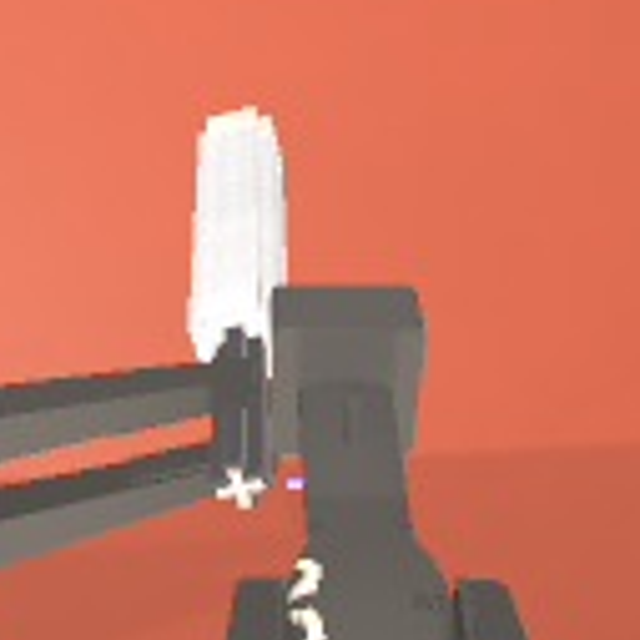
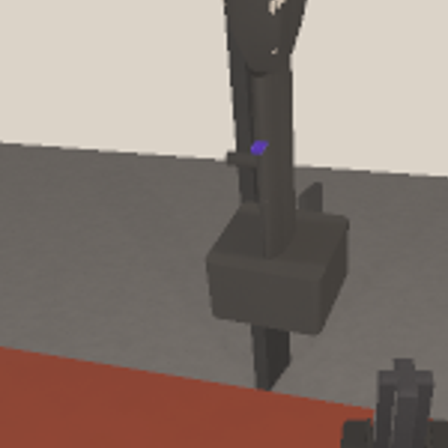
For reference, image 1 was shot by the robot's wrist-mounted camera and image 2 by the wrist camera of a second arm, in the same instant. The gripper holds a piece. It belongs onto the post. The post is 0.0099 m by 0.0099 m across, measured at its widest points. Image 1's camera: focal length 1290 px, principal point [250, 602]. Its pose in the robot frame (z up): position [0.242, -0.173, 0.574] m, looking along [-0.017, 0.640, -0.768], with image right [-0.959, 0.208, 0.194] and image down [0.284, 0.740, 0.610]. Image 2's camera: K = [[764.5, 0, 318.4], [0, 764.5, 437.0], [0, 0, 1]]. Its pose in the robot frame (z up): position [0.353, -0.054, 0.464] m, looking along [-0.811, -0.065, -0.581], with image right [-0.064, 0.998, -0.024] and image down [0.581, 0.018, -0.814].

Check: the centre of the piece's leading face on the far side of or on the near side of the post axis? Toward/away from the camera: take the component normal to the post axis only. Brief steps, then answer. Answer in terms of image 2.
Image 2: leading end at [281, 294], post at [405, 373]
Image 1: leading end at [340, 347], post at [240, 489]
Let g be the gap along the axis, d the offset away from image 2's camera, and s the offset to the right in image 2
s ≈ -23.8 mm
In image 2 it looks 13.1 mm out along the axis: 0.74 g + 0.67 d + 0.08 s = 13.1
In image 1 it looks 15.4 mm across the axis (right is positive): 0.97 d + 0.24 s = 15.4
Solving: g = 0.6 mm, d = 21.8 mm
Final answer: far side
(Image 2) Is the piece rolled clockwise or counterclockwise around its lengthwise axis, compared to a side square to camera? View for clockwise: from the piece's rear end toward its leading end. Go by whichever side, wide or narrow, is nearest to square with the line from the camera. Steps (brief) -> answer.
Across its leading end, its midline runs from [229, 285] to [334, 303]
Square to the camera, that would run from [226, 296] to [336, 292]
So it's rolled about 19° clockwise
Final answer: clockwise
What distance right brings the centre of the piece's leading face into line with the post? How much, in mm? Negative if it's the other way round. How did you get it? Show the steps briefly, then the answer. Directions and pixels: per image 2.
Leading end at [281, 294], post at [405, 373]
Gap along the axis ≈ 0.7 mm
Pushed straight on, it lands at [281, 296]
Its miss has a component of 125.9 px left
Scale that way ≈ 5.29 px/mm
Offset = 125.9 / 5.29 = 23.8 mm
Final answer: 23.8
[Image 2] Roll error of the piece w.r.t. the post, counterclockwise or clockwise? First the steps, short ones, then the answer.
Across its leading end, its midline runs from [229, 285] to [334, 303]
Matched to the post, that would run from [226, 294] to [336, 294]
So it's rolled about 16° clockwise
Final answer: clockwise
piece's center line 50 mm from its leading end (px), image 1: [362, 560]
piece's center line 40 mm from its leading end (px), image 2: [272, 90]
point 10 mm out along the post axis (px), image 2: [410, 329]
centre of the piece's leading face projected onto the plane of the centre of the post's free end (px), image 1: [339, 345]
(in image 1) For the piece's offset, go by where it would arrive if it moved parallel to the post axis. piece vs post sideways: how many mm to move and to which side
17.2 mm, left
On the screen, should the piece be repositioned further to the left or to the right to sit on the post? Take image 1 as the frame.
It should be repositioned further to the left.
